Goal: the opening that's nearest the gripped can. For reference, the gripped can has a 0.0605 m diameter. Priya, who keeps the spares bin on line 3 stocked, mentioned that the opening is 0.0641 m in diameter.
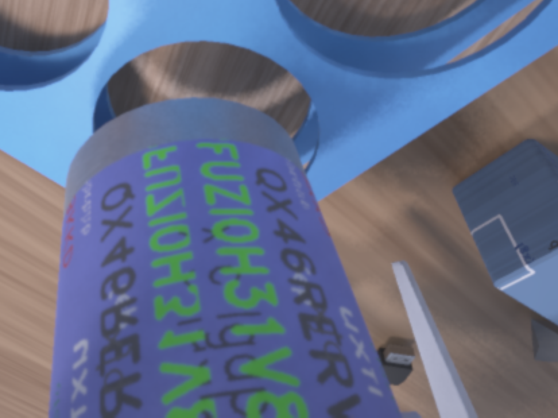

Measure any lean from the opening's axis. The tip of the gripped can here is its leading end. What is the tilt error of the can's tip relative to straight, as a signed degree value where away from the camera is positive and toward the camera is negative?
-3.4°

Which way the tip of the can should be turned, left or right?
It should be turned to the right.

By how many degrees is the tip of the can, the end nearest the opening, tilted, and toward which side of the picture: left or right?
12.1° to the left

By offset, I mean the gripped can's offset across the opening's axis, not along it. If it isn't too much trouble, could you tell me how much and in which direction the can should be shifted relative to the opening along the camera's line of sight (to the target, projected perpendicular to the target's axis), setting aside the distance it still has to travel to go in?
2.2 mm toward the camera

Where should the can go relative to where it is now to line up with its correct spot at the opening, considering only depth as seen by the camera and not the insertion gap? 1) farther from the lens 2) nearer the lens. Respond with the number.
2

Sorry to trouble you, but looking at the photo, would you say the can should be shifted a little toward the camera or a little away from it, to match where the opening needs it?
toward

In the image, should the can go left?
No

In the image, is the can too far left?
Yes
